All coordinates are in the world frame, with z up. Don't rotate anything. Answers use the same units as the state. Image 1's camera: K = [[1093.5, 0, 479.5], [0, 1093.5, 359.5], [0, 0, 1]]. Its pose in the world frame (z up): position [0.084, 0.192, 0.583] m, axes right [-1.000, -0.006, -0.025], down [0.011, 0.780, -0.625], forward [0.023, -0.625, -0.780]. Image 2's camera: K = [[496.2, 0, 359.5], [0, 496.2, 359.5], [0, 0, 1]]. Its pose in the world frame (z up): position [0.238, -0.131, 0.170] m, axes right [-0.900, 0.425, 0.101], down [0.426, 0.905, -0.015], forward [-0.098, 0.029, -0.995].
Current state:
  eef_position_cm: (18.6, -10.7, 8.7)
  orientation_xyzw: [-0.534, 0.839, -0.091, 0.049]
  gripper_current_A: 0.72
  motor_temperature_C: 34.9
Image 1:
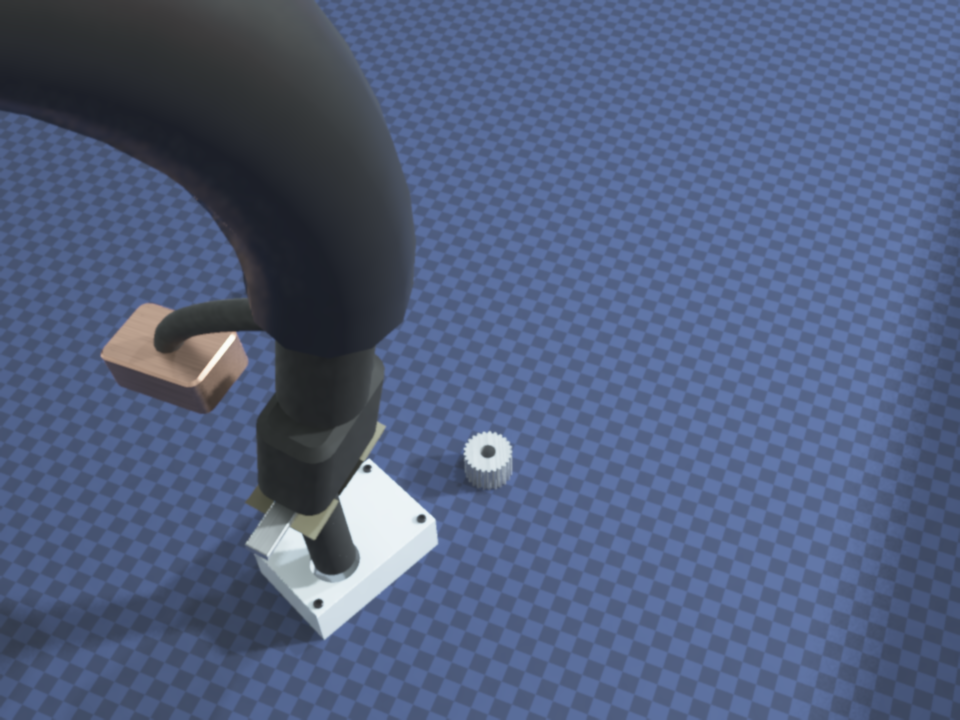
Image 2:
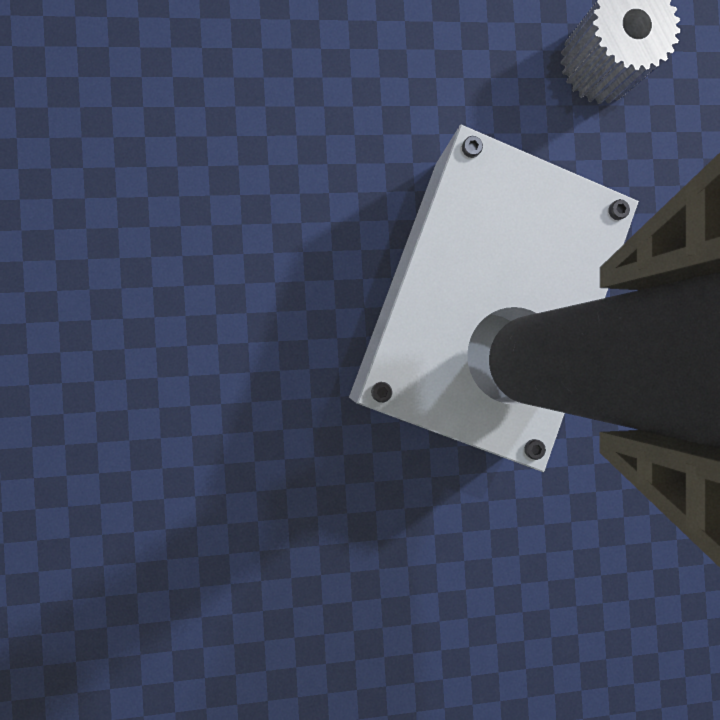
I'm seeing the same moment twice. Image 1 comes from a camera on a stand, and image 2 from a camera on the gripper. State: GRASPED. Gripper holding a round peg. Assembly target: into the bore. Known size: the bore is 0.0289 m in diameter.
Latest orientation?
[-0.534, 0.839, -0.091, 0.049]

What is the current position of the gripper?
(18.6, -10.7, 8.7)
